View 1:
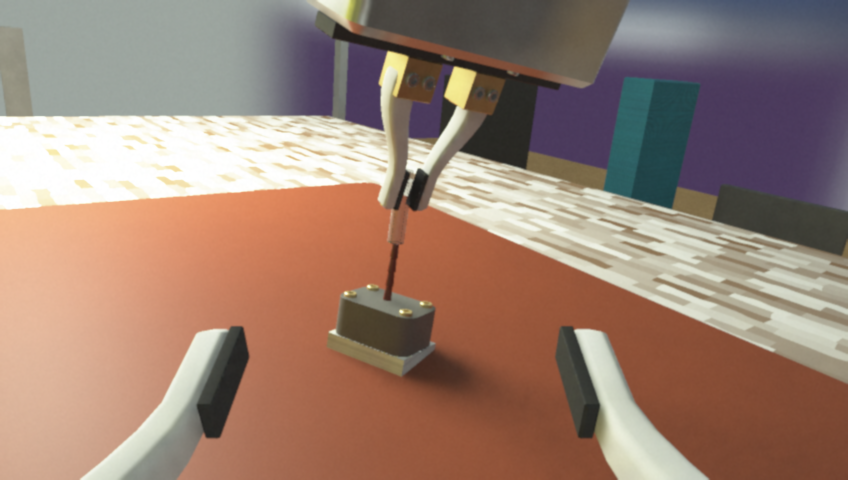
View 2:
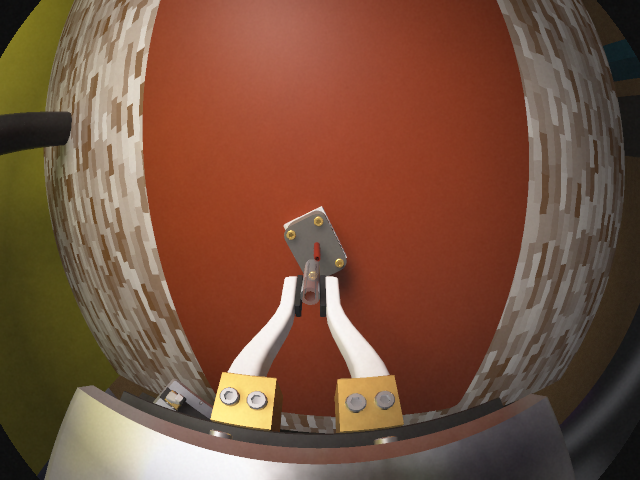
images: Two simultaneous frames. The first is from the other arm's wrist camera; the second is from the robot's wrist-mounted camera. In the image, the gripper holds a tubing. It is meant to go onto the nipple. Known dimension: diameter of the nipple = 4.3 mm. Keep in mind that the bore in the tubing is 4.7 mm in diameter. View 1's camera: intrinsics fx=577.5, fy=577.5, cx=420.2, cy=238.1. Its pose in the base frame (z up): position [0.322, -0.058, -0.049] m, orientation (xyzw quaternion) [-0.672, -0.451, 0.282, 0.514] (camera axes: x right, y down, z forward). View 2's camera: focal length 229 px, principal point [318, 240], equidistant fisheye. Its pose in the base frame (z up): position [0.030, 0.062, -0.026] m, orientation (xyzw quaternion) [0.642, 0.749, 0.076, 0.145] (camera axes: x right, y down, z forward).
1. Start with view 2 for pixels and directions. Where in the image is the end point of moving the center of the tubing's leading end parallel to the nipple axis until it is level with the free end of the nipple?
[312, 265]

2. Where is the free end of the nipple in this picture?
[317, 258]

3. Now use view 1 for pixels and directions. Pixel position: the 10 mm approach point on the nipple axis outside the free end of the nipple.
[398, 224]

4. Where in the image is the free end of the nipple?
[395, 243]

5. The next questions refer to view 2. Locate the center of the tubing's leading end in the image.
[312, 265]

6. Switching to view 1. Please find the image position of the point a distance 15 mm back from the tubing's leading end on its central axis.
[399, 212]

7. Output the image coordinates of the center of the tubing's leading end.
[395, 242]

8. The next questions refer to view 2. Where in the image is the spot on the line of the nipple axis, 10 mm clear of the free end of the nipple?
[317, 265]

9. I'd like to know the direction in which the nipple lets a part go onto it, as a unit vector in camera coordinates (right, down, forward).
[-0.01, -0.24, 0.97]

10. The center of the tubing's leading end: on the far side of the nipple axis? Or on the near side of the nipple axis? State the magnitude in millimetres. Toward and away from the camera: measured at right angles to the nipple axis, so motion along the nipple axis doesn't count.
far side, 4 mm

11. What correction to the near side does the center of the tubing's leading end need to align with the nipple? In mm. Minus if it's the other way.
4

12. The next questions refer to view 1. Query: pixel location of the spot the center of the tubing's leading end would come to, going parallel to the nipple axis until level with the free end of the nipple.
[395, 245]

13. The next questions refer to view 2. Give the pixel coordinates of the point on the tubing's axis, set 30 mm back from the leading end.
[310, 290]
